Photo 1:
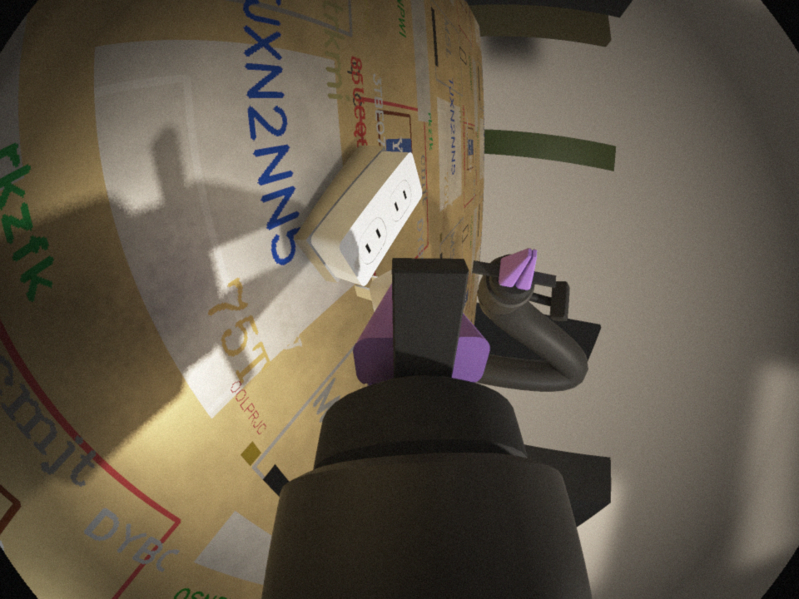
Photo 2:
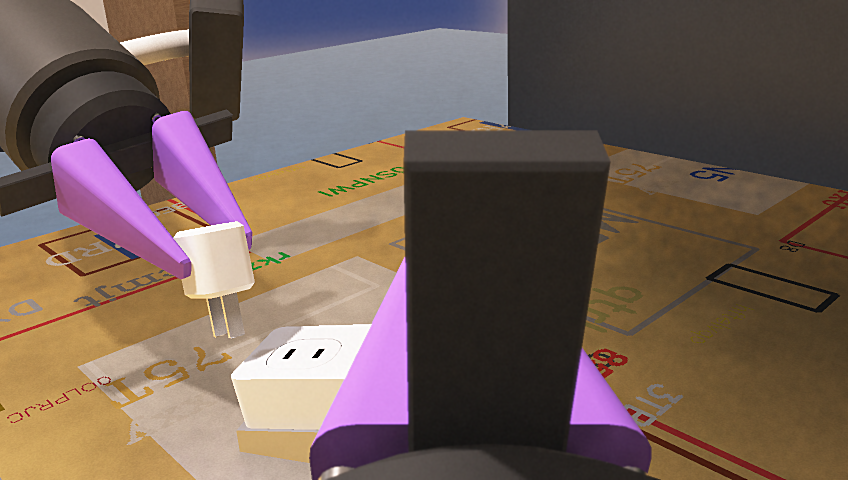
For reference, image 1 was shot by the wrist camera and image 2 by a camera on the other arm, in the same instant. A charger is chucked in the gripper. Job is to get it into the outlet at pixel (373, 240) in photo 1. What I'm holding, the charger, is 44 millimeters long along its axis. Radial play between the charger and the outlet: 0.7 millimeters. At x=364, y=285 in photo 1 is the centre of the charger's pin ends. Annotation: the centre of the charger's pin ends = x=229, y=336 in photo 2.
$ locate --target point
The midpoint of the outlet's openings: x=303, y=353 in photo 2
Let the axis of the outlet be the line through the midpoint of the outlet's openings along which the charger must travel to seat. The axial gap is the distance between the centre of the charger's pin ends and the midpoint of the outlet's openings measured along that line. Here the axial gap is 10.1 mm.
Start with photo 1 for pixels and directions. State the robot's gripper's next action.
Tilt the charger's back end 3 deg toward the bottom of the picture and 15 deg away from the viewer, pivoting on its tip. Twist it 29 deg anticlockwise, as seen from its back end. Shift the charger 26.7 mm toward the top of the picture and 11.6 mm away from the viewer. Then slide it straight in.
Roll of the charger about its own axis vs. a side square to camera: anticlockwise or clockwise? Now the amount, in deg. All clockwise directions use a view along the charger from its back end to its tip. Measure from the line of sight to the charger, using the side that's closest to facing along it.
Anticlockwise, 36 deg
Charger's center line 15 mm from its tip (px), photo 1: x=383, y=290
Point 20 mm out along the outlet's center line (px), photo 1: x=401, y=247
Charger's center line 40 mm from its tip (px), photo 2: x=209, y=236
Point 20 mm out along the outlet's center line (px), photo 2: x=291, y=307
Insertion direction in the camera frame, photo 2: [0.18, 0.92, 0.34]
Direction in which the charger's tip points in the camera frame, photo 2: [0.18, 0.98, 0.08]
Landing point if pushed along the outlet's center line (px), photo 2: x=236, y=358
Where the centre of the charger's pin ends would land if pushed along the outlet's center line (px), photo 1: x=350, y=281
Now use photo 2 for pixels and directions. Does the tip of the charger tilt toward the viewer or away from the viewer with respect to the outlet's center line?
Toward
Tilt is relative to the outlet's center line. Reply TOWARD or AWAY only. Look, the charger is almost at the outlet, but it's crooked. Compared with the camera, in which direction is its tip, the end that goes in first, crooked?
TOWARD
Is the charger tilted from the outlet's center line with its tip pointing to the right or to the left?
Left
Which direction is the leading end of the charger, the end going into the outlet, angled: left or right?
left
